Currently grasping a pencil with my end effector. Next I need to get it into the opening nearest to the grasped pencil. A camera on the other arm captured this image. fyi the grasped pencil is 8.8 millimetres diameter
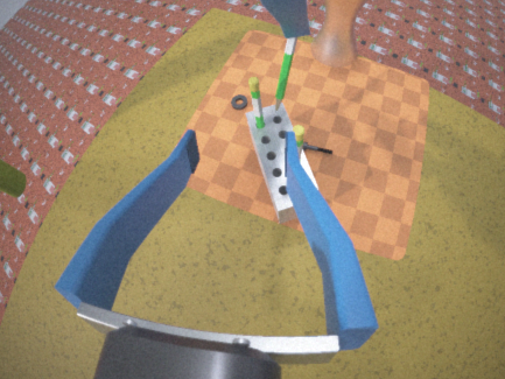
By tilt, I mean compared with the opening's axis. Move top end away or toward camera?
toward
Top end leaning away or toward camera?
away
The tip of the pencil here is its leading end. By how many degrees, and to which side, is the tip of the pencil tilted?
13.4° to the left
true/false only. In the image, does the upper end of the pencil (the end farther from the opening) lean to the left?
false
